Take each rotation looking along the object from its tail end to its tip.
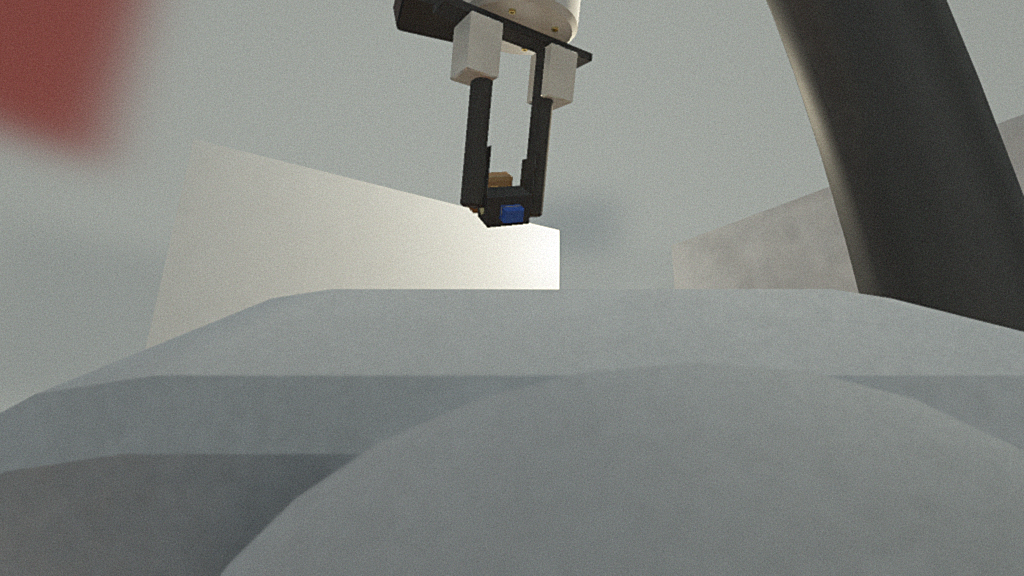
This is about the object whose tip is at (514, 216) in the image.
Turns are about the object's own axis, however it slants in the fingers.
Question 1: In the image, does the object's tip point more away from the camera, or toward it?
Toward
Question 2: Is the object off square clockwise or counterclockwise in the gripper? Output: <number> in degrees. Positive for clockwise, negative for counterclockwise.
14
